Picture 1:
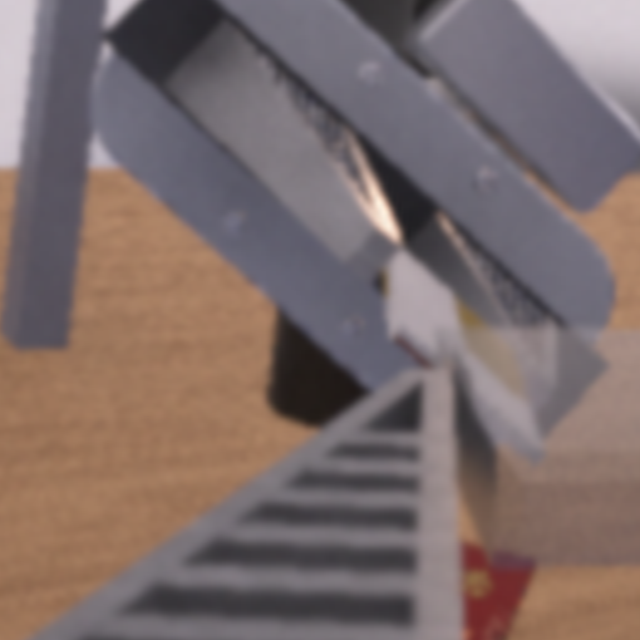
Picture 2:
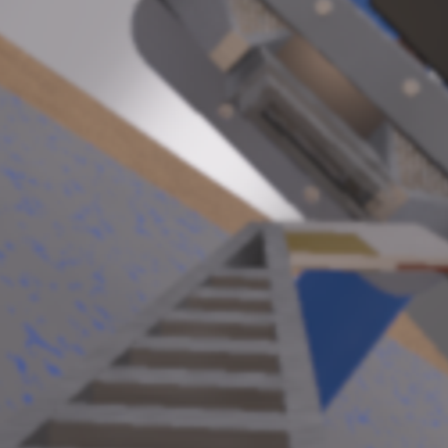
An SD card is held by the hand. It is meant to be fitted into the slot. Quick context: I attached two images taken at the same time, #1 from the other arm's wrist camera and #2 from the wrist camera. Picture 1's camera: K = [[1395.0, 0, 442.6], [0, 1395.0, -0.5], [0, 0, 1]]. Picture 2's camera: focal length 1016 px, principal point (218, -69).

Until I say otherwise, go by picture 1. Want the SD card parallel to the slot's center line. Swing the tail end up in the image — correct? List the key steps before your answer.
Leading end at (469, 397)
30 mm back along its center line: (447, 303)
If it were straight, that would be at (432, 329)
The difference has a component of 25.8 px up in the image
At about 7.11 px/mm, that's 25.8 / 7.11 = 3.6 mm
Its tail end leans asin(3.6 / 30) = 7° that way, so its leading end points down in the image
Answer: no
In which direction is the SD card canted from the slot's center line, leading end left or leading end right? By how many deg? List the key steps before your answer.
Leading end at (469, 397)
30 mm back along its center line: (447, 303)
If it were straight, that would be at (432, 329)
The difference has a component of 15.0 px right
At about 7.1 px/mm, that's 15.0 / 7.1 = 2.1 mm
Its tail end leans asin(2.1 / 30) = 4° that way, so its leading end points left
Answer: left, 4°
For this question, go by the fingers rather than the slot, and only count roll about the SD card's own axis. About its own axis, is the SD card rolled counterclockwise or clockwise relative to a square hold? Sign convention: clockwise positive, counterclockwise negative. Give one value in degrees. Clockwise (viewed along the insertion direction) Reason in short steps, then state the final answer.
Across its leading end, its midline runs from (462, 403) to (475, 391)
Square in the fingers, that would run from (462, 403) to (475, 391)
So it's rolled about 0°
Answer: 0
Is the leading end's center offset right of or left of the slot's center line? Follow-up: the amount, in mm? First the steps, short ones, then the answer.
Leading end at (469, 397), slot at (556, 357)
Gap along the axis ≈ 2.0 mm
Pushed straight in, it lands at (472, 403)
Its miss has a component of 84.0 px left
Scale that way ≈ 8.37 px/mm
Offset = 84.0 / 8.37 = 10.0 mm
Answer: left, 10.0 mm
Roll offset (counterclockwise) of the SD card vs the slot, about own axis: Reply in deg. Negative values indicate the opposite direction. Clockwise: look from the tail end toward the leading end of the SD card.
41
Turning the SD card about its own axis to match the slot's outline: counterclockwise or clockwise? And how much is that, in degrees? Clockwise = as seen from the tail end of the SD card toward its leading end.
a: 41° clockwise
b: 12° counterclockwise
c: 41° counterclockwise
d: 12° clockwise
a
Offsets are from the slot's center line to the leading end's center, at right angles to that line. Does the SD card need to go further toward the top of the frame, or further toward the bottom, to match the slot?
Further toward the top
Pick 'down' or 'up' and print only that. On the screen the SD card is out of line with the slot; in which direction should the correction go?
up
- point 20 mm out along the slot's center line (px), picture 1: (520, 313)
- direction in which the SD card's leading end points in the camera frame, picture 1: [0.08, 0.16, -0.98]
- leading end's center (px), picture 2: (343, 228)
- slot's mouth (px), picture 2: (320, 159)
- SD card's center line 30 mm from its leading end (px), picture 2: (378, 260)
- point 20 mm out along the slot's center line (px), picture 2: (333, 188)
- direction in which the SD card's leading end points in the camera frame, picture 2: [-0.03, 0.15, 0.99]
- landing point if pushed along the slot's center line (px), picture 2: (341, 225)
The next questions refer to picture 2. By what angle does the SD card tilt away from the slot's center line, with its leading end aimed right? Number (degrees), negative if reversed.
-2
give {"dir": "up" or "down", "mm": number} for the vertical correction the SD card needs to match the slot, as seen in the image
{"dir": "up", "mm": 10.7}
